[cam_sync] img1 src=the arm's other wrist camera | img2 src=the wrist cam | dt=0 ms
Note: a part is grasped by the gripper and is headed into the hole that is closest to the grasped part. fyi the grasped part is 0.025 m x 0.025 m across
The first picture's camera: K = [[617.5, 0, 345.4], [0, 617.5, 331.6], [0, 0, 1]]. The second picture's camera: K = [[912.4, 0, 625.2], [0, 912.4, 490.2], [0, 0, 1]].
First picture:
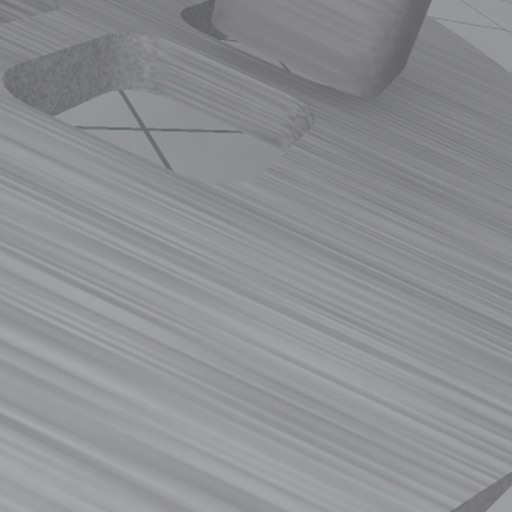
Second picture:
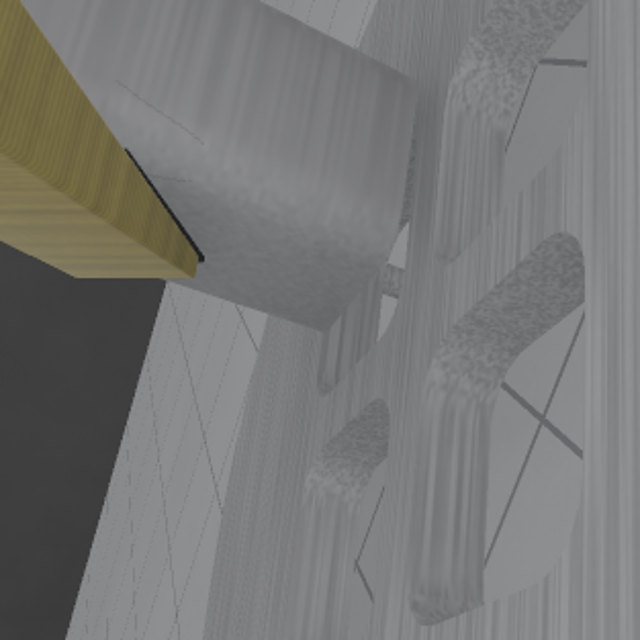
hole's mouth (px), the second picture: (363, 267)
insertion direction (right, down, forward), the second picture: [0.81, 0.20, 0.56]
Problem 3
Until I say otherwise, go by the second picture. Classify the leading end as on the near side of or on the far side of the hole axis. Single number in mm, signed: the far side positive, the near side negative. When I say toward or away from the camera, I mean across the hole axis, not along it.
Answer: -0.1
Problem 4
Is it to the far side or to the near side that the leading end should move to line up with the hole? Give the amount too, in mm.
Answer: 0.1 mm to the far side
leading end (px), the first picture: (315, 43)
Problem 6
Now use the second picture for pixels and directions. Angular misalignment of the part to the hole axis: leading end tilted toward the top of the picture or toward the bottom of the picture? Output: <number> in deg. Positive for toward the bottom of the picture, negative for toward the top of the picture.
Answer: 1.4
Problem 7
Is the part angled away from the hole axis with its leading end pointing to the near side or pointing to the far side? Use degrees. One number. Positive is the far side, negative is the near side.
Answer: -1.1
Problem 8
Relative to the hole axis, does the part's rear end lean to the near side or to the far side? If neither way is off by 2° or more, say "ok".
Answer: ok
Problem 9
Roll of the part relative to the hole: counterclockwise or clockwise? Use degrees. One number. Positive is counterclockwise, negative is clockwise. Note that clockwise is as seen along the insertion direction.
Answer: 0.0
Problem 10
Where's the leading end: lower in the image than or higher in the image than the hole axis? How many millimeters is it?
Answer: 6.5 mm higher
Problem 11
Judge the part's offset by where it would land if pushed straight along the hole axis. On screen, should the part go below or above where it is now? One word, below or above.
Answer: below
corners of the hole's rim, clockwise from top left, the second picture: (419, 109), (400, 318), (312, 410), (335, 229)
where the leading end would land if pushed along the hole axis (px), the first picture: (312, 54)
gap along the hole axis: 1.6 mm
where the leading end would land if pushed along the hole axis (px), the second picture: (379, 215)
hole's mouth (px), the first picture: (290, 35)
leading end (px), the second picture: (366, 209)
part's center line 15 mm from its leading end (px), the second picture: (233, 155)
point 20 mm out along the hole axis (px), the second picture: (183, 204)
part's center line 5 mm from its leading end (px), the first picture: (326, 8)
